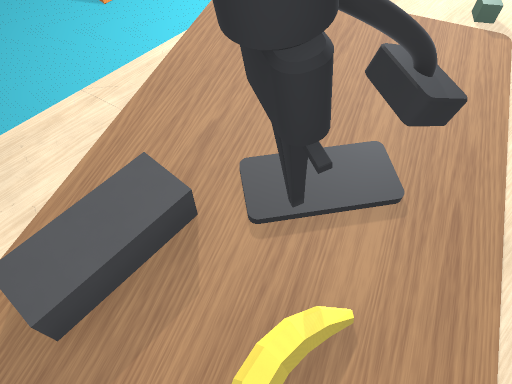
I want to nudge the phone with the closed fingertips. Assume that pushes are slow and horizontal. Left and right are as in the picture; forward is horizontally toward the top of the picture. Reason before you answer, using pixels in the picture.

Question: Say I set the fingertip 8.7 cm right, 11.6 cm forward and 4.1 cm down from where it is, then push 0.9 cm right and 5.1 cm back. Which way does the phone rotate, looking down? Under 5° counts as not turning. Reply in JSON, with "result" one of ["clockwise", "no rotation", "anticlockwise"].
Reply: Center of mass: [319, 180]
Path: [366, 132] to [382, 169]
Looking along the push, its line passes 6.7 cm left of the center of mass.
Pushing on the left turns it clockwise.
Answer: {"result": "clockwise"}
